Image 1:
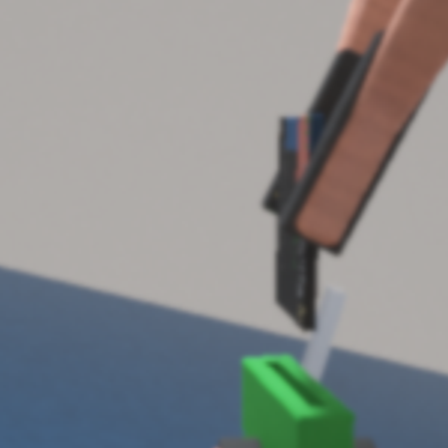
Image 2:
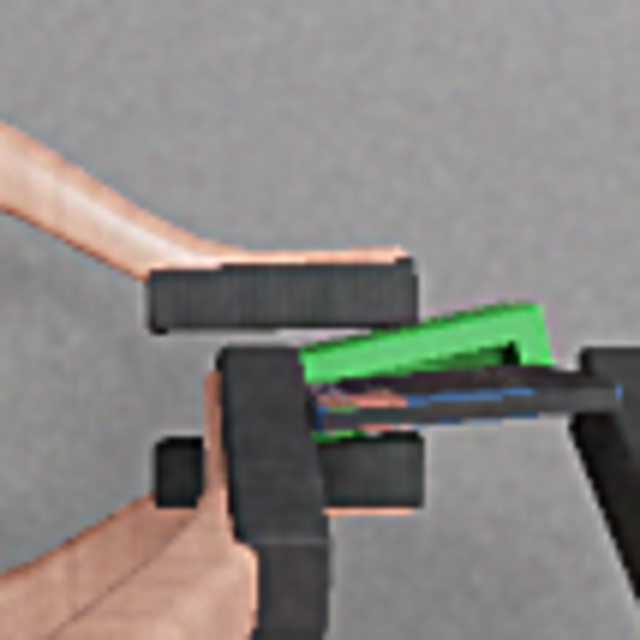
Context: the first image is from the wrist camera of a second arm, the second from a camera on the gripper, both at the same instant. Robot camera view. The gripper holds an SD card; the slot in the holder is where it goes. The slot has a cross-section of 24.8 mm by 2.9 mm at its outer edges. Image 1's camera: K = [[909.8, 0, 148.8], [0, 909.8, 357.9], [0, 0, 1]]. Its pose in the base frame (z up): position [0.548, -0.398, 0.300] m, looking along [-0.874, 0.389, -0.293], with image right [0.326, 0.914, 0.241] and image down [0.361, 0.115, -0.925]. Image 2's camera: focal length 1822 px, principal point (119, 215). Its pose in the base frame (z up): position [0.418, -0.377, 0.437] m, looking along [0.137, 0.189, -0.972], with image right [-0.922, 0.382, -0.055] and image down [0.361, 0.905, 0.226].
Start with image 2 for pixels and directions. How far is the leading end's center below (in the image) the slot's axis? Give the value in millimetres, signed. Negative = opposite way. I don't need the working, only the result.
-0.3
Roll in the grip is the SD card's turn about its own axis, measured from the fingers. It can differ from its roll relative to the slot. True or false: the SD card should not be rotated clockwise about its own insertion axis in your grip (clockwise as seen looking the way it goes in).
False
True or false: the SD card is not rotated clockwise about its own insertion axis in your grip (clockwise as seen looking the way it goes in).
True
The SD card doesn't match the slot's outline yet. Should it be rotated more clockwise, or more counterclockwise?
It should be rotated more counterclockwise.
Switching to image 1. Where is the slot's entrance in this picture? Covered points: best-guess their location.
(293, 382)
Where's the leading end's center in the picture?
(293, 316)
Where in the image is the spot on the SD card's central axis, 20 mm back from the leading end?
(297, 193)
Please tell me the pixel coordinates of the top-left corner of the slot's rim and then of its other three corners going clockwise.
(263, 362), (278, 361), (328, 406), (310, 408)
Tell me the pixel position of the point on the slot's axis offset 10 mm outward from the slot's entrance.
(294, 325)
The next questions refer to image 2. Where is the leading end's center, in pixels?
(412, 382)
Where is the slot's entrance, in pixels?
(400, 379)
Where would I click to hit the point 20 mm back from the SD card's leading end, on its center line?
(446, 398)
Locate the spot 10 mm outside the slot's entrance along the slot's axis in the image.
(410, 384)
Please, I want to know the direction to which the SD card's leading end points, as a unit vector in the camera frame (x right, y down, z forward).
[0.01, 0.03, 1.00]
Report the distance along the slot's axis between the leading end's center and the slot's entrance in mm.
11.6 mm
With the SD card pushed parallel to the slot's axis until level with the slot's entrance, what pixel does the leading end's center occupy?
(400, 376)
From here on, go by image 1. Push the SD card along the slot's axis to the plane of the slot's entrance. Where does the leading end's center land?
(291, 382)
